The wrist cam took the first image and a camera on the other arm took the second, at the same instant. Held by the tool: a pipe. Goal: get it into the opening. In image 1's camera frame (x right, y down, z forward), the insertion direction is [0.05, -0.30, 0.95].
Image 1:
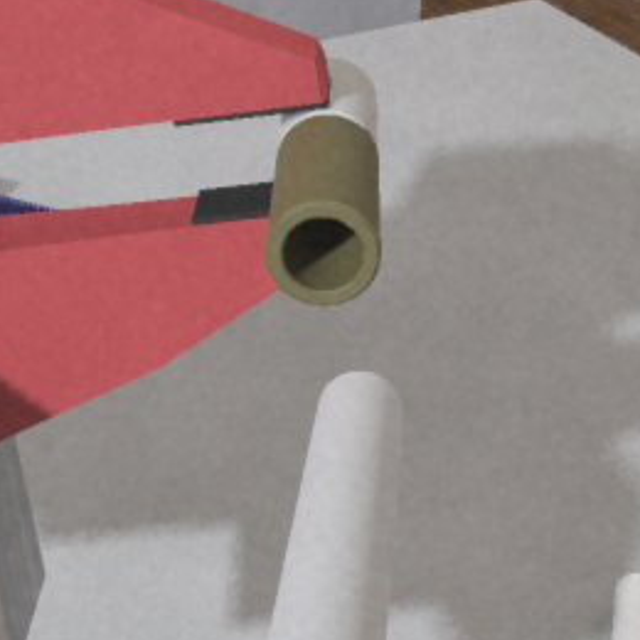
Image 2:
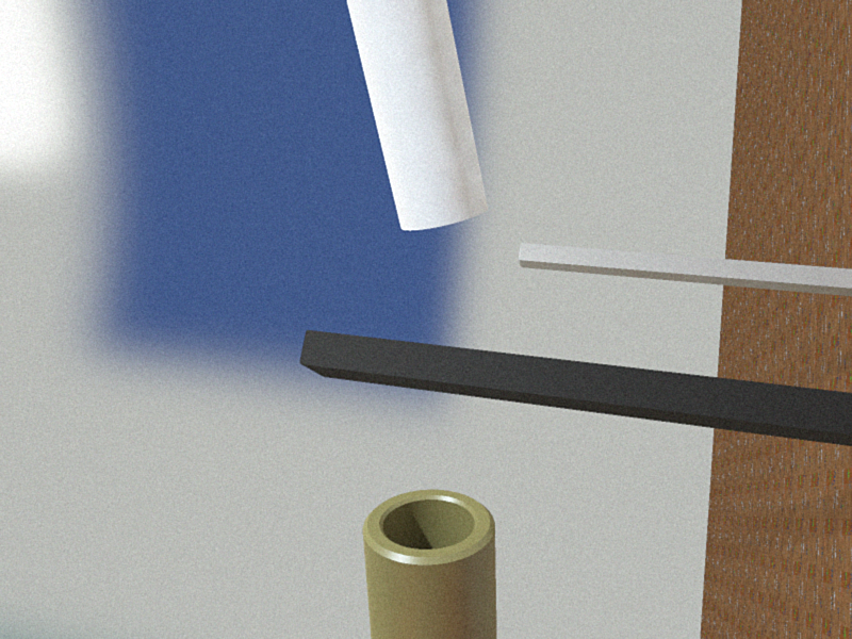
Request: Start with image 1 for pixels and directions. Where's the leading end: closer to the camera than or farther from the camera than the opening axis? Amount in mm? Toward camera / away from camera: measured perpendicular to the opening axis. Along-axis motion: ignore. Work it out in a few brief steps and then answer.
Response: Image 1: leading end at (360, 412), opening at (322, 255)
Image 2: leading end at (444, 217), opening at (428, 520)
Let g be the gap along the axis, d the offset away from image 1's camera, and s the offset to the right in image 1
s ≈ 3.6 mm
In image 1 it looks 12.2 mm out along the axis: 0.44 g + 0.9 d - 0.02 s = 12.2
In image 2 it looks 22.6 mm out along the axis: 0.85 g - 0.13 d + 0.51 s = 22.6
Solving: g = 24.7 mm, d = 1.6 mm
Answer: 1.6 mm farther
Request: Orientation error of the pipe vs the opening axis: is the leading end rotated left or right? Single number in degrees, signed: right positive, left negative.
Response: 3
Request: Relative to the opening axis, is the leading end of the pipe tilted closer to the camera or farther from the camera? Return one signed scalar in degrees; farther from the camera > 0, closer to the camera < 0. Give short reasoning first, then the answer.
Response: If it were straight, the pipe would be seen about 32° from end-on
It's seen about 22° from end-on
Its tail end leans 32 - 22 = 10° closer to the camera, so its leading end points farther from the camera
Answer: 10
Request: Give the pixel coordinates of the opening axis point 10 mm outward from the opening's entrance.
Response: (320, 306)
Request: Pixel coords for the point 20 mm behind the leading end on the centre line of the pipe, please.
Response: (344, 523)
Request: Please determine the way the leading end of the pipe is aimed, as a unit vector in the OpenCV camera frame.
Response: [0.11, -0.13, 0.99]
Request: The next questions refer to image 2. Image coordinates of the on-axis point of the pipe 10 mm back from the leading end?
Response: (415, 85)
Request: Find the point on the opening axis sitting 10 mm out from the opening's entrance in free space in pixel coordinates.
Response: (423, 409)
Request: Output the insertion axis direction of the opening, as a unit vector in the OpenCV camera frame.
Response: [0.05, 0.96, 0.28]
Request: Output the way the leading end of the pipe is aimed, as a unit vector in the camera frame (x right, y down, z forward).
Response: [0.22, 0.93, 0.29]
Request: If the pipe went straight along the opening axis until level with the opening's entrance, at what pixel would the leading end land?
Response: (454, 499)
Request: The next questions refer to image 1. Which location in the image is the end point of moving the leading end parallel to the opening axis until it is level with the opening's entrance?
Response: (360, 271)
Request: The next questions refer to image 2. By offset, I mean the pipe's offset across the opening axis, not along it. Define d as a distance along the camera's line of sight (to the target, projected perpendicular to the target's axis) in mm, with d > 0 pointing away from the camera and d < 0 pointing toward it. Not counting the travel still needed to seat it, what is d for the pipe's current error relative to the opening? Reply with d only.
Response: 3.2
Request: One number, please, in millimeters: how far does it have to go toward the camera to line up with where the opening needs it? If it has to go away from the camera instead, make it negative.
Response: +3.2 mm
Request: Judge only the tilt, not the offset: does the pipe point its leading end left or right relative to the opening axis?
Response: Right
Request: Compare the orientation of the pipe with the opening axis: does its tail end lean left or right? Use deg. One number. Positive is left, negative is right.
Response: 10
